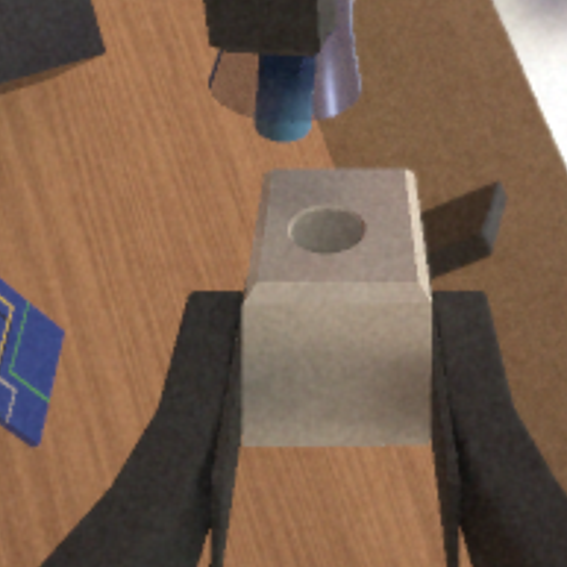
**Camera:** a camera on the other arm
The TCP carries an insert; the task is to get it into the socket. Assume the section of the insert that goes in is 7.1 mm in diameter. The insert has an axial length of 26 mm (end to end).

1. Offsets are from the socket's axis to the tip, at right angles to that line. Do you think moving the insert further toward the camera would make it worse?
No
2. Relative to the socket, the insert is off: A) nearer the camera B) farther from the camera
B
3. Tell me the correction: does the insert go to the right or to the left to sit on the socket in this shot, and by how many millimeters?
To the right, 5.4 millimeters
